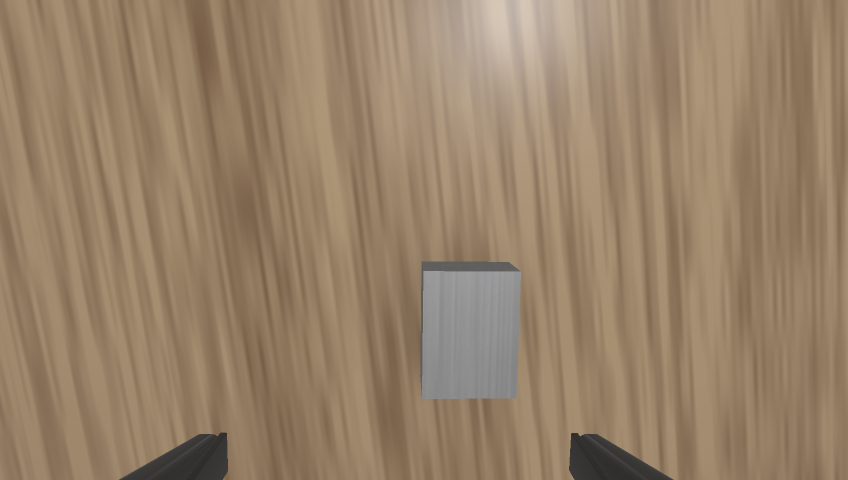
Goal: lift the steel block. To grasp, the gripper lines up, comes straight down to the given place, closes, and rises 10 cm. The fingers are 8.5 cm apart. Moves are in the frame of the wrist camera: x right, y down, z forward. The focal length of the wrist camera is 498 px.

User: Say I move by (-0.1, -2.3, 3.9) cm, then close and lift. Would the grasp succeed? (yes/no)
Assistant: yes

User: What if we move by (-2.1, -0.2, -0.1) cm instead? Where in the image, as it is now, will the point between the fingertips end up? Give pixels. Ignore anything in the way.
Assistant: (317, 445)

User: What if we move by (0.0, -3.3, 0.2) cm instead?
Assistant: (401, 316)

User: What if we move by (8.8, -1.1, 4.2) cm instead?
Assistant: (672, 365)
